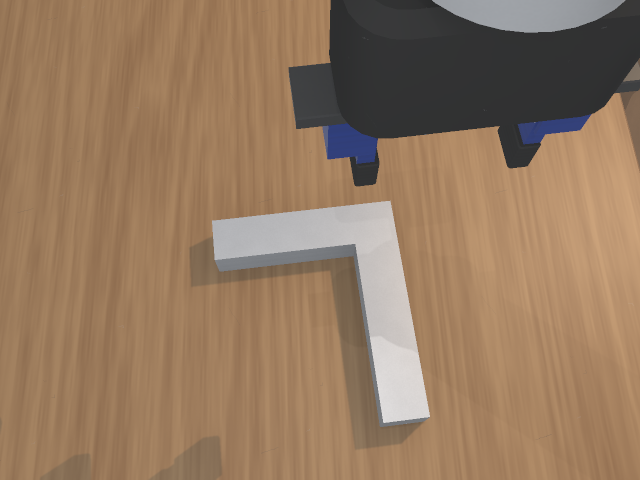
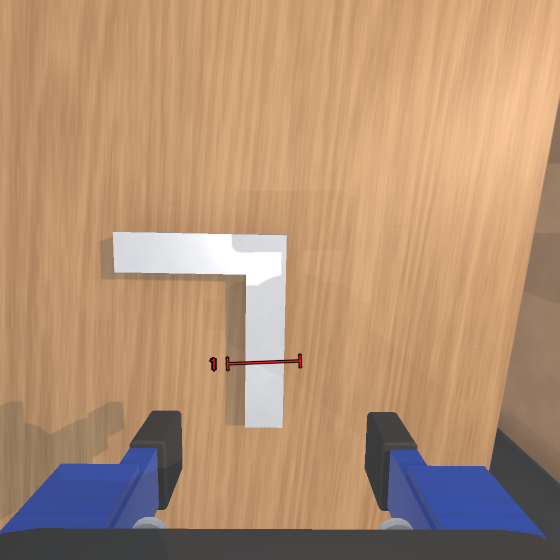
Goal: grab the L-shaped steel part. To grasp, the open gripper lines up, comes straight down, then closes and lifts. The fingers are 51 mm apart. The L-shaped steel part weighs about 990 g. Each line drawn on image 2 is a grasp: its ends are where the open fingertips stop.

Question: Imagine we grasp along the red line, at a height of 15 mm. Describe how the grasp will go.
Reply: It swings in the fingers, since they grip too far from its center of mass.

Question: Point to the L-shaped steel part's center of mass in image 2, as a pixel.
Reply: (234, 300)
